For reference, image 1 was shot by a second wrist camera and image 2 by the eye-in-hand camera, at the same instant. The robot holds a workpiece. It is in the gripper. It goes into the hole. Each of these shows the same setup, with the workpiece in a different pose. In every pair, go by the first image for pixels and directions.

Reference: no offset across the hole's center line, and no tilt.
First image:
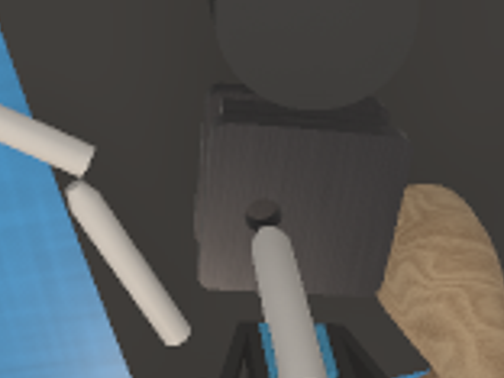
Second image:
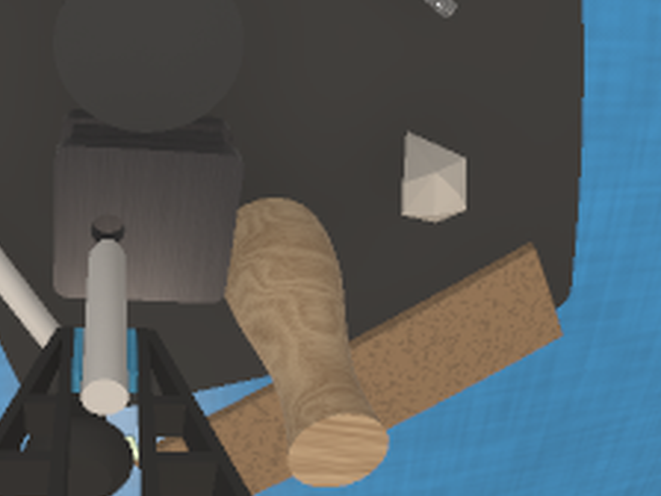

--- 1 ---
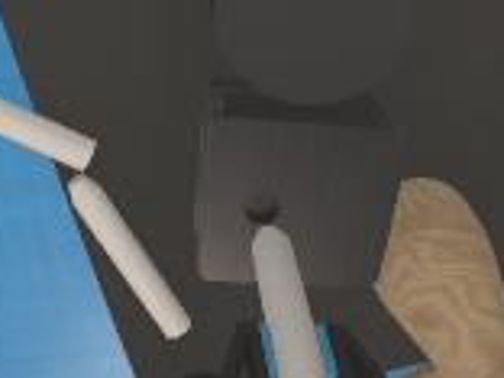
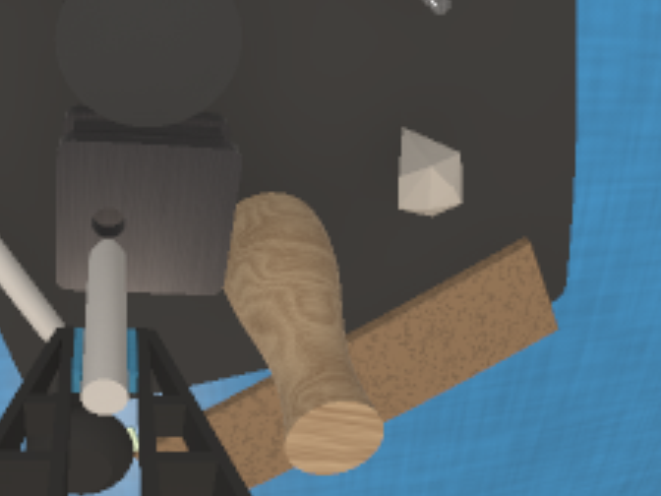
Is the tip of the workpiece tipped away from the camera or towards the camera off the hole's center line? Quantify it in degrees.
0°
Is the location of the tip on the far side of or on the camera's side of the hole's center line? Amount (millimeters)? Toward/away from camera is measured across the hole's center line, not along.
camera's side, 0.1 mm
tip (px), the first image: (268, 235)
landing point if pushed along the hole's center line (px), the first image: (261, 208)
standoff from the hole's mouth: 14.4 mm

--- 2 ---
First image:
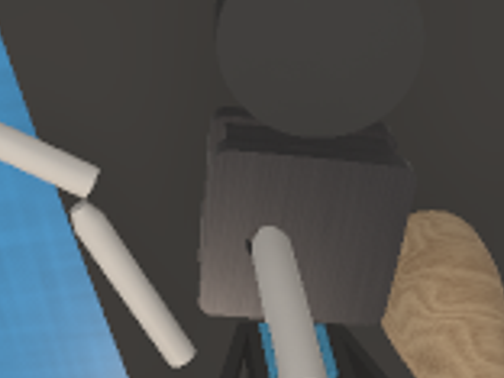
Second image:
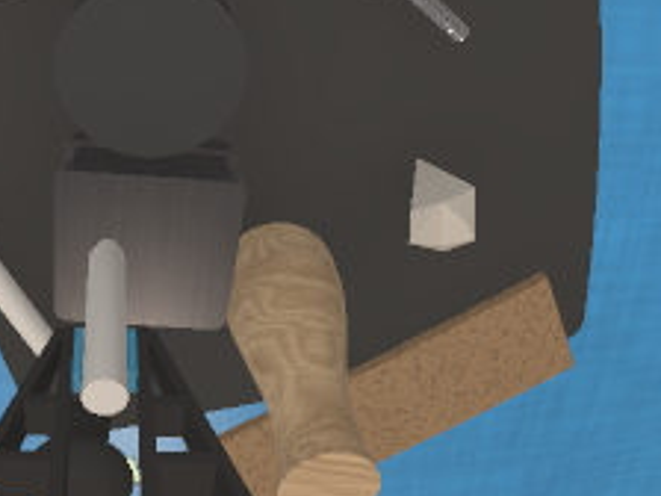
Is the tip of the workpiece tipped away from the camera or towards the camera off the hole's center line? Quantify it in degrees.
towards, 1°
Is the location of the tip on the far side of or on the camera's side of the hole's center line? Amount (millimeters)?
camera's side, 5.1 mm
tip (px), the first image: (268, 235)
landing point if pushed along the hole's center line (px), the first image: (266, 225)
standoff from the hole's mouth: 5.1 mm

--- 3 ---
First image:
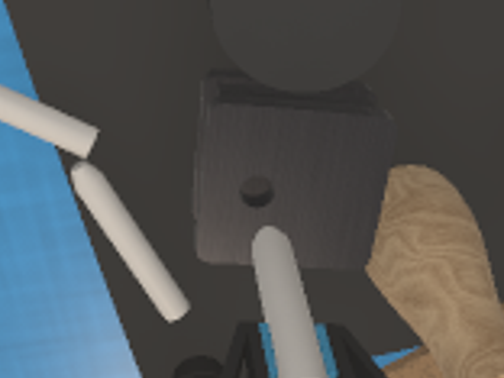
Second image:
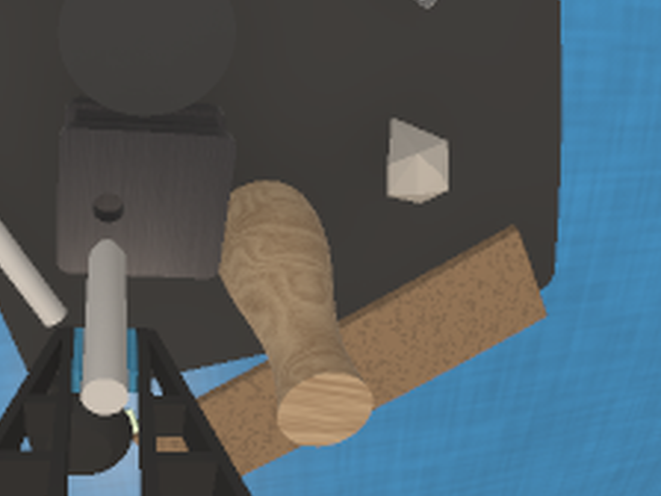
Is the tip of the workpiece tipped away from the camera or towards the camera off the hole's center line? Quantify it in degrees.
0°
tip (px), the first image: (268, 236)
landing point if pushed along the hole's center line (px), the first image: (257, 191)
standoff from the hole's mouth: 24.6 mm

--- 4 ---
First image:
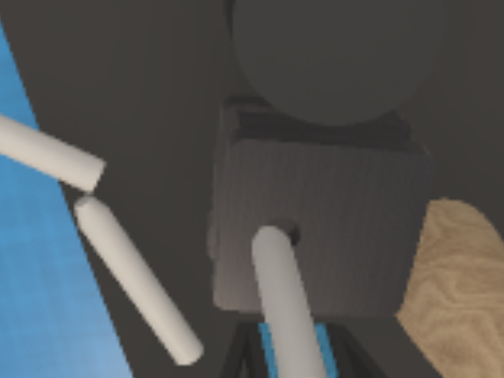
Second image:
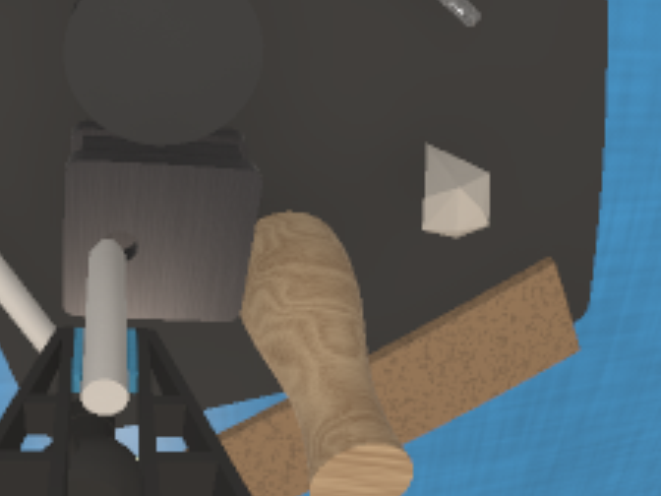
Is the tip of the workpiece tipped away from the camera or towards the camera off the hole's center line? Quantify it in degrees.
0°
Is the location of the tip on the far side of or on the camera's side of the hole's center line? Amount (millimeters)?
camera's side, 1.0 mm
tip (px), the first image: (268, 235)
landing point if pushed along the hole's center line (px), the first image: (268, 234)
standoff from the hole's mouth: 0.2 mm
